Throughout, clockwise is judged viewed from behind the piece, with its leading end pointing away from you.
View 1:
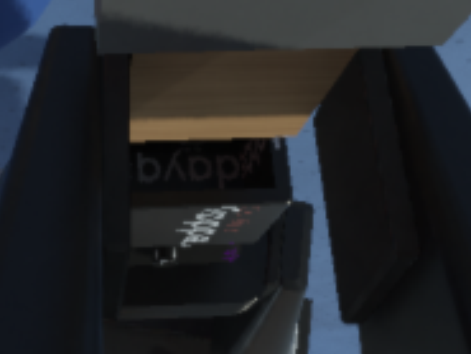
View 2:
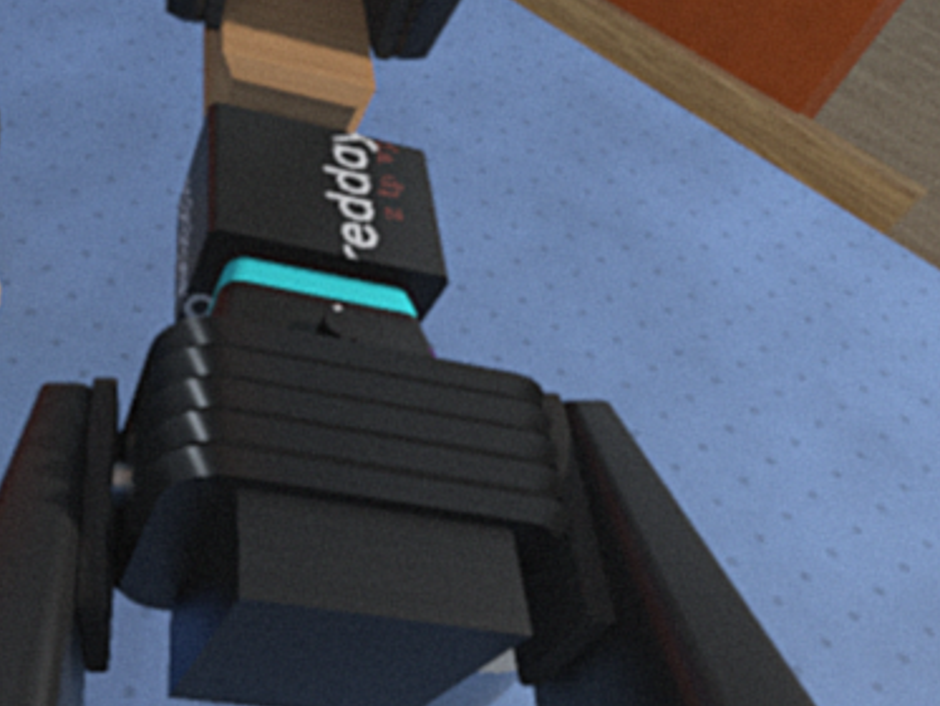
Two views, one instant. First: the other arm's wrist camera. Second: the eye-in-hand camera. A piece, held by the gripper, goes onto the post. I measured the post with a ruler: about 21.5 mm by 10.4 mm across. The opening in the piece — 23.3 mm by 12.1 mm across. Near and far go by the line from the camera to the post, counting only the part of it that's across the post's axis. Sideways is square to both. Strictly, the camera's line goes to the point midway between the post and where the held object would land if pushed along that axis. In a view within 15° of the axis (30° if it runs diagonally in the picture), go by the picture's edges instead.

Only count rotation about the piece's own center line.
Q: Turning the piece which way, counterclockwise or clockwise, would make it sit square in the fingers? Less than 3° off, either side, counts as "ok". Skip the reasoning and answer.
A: Counterclockwise
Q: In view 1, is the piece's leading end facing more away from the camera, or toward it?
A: Toward
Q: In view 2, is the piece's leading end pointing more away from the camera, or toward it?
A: Away
